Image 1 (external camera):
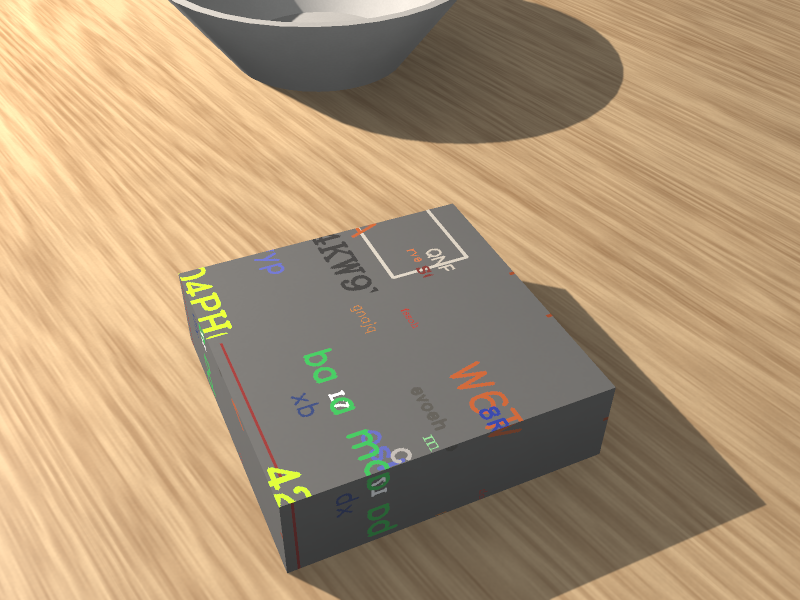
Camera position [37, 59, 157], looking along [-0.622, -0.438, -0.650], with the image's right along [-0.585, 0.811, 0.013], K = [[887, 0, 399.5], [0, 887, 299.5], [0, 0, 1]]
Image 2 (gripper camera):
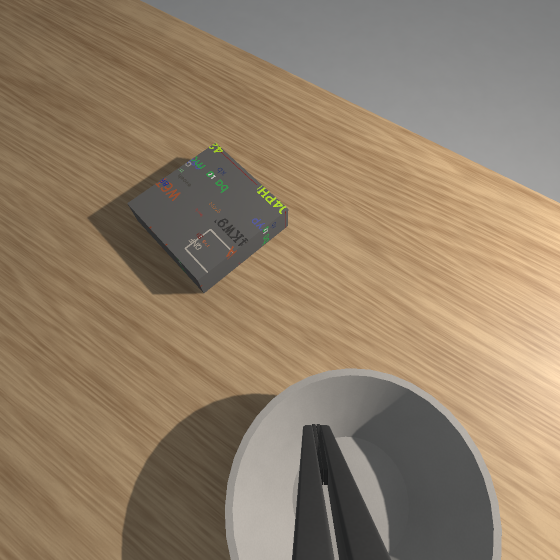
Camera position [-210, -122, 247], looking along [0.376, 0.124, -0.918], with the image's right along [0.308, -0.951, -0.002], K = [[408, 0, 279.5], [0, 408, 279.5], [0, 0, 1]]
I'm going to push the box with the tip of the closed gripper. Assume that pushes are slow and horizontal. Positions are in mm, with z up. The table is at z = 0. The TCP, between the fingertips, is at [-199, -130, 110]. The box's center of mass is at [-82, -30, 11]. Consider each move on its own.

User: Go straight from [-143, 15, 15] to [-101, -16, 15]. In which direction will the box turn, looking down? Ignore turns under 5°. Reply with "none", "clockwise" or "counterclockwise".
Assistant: none

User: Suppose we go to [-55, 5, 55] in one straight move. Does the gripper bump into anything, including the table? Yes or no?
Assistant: No

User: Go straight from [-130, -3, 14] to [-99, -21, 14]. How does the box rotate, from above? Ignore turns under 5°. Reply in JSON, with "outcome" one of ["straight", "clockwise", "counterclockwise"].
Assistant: {"outcome": "straight"}

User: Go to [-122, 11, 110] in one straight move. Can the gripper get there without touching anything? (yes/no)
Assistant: yes

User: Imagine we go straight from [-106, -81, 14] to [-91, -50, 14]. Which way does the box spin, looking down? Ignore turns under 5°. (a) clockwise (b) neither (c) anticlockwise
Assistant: b

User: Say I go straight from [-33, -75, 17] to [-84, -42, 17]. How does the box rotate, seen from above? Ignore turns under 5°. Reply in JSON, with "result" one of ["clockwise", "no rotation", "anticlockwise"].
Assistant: {"result": "clockwise"}

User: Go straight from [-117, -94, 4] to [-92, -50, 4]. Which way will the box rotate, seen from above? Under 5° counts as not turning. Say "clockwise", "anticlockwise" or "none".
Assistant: none
